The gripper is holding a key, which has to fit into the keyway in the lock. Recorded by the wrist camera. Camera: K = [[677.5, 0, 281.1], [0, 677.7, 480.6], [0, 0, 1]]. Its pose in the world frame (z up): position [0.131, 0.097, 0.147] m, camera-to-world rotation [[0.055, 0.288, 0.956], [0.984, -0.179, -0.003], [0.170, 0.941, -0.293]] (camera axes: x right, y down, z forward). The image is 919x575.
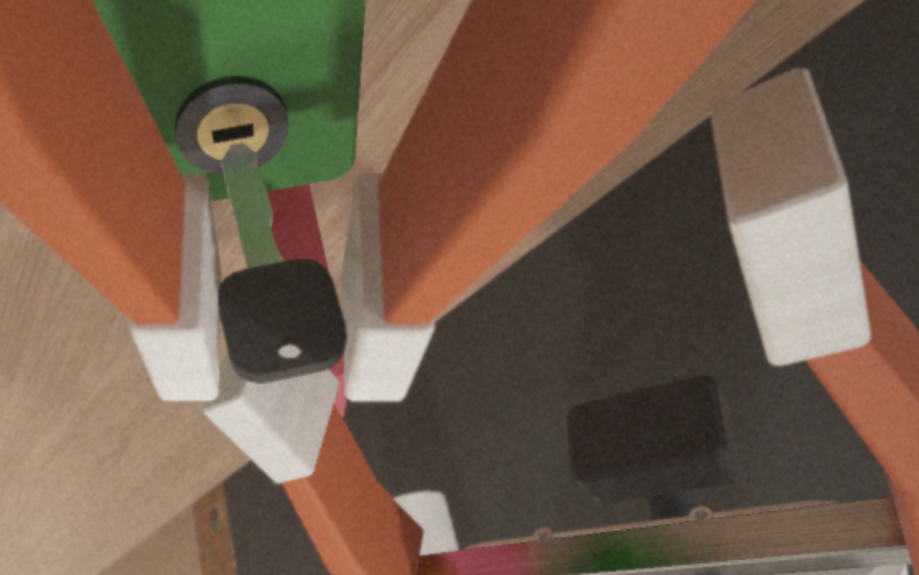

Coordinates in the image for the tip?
(237, 148)
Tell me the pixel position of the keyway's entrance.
(233, 133)
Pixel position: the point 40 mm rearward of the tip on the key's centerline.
(287, 344)
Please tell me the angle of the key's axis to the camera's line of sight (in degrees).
48°
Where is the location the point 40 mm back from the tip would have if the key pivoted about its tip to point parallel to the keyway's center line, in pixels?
(274, 345)
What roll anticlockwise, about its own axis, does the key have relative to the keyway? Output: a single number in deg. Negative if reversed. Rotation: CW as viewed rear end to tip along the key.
-3
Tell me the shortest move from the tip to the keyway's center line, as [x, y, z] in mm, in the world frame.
[0.2, -0.2, 0.0]
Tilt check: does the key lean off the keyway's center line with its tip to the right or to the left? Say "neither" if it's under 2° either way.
left
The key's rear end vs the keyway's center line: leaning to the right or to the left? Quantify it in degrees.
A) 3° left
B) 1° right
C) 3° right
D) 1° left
C
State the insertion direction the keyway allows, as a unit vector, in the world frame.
[0.00, 0.00, -1.00]
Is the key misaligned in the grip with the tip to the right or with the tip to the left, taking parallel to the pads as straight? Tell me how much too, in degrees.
left, 13°
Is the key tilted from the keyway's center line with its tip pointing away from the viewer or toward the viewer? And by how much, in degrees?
toward, 1°
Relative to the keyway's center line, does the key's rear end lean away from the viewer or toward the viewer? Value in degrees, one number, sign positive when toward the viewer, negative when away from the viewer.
-1
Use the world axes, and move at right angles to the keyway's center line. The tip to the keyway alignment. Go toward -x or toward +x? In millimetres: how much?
+x, 0.2 mm
